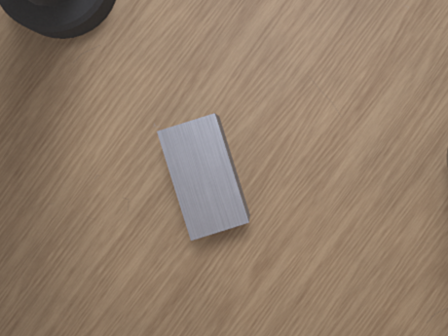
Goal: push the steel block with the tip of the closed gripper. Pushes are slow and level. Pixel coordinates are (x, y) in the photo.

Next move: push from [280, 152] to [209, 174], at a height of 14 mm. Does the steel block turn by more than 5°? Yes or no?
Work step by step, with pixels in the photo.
In the photo, it goes mostly left.
The center of mass is at [205, 175].
The push's line passes through the center of mass.
Pushing left, through the center of mass, slides it with almost no turn.
Answer: No
